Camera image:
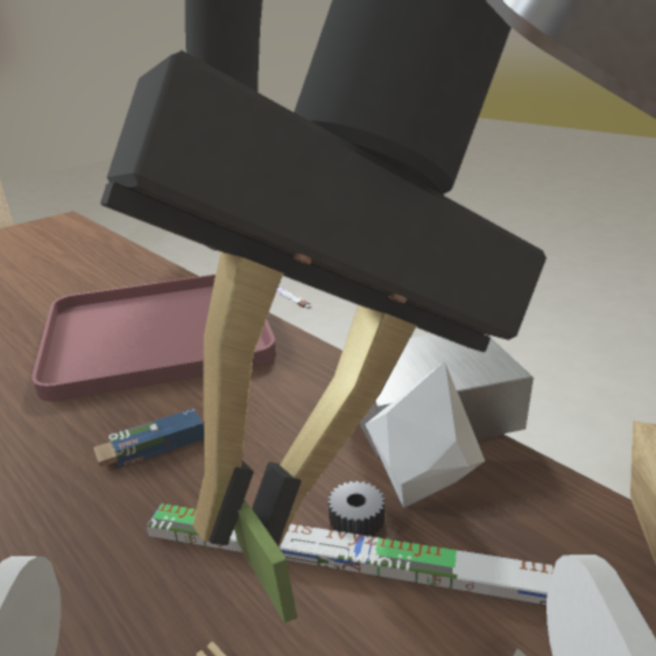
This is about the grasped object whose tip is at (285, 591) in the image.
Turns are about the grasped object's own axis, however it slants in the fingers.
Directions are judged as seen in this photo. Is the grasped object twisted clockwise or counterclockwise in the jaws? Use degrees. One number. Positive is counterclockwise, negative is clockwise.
31

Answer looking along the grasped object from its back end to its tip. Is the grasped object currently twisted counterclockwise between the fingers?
No

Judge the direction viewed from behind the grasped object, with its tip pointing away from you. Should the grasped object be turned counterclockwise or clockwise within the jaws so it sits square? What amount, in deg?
31° counterclockwise

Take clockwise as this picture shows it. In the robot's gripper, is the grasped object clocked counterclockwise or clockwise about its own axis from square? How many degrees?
31° counterclockwise
